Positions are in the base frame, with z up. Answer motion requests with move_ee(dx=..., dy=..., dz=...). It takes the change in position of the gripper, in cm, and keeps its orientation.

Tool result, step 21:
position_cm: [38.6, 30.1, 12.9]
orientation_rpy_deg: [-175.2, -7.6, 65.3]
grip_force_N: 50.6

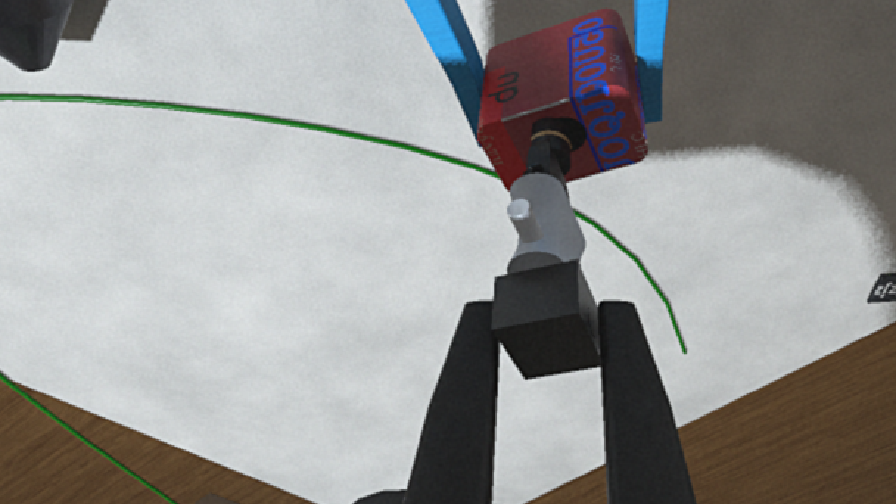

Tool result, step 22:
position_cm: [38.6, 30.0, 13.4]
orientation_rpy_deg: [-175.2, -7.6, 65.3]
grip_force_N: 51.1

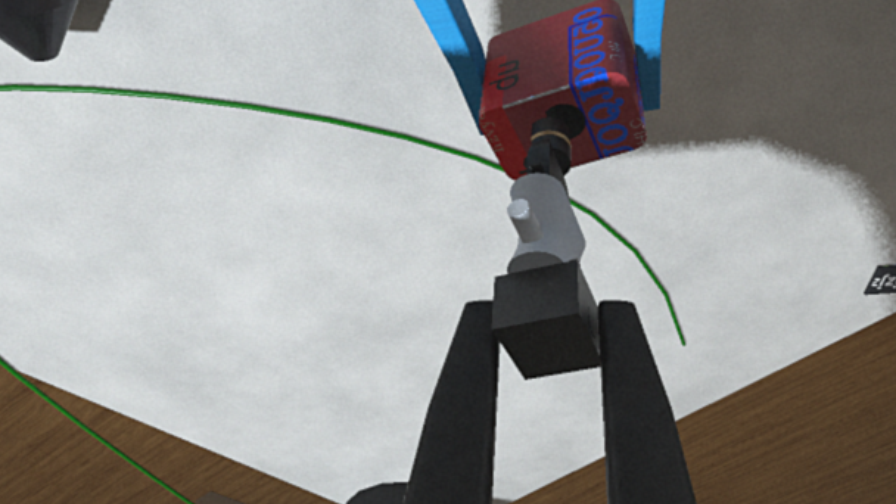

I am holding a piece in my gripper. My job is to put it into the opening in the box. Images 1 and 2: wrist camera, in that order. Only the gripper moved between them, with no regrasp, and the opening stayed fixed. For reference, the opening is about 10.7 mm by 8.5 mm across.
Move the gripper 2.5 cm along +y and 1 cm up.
move_ee(dx=0.0, dy=2.5, dz=1.0)
